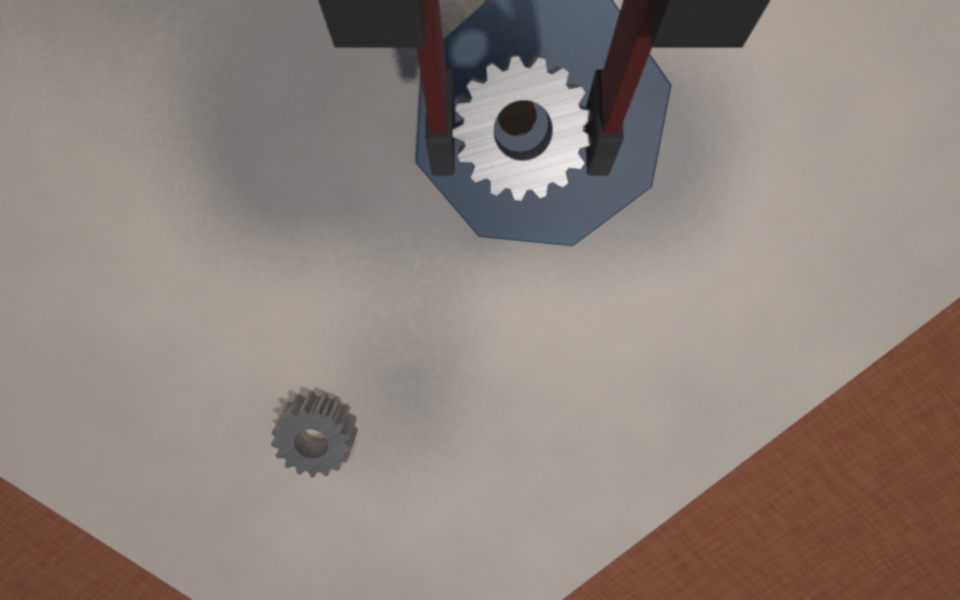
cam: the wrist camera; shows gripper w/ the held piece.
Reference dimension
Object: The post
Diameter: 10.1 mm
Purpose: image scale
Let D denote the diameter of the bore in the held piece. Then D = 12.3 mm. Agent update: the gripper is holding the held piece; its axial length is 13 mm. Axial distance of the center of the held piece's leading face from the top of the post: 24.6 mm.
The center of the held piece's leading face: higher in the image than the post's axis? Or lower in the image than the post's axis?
higher

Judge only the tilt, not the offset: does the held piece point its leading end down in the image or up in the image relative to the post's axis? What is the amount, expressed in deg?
down, 2°
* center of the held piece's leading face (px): (520, 123)
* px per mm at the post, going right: 3.9
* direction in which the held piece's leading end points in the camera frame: [0.00, -0.36, 0.93]
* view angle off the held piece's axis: 7°
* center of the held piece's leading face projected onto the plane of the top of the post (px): (517, 109)
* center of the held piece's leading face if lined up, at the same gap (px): (519, 130)
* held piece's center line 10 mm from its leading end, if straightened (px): (521, 130)
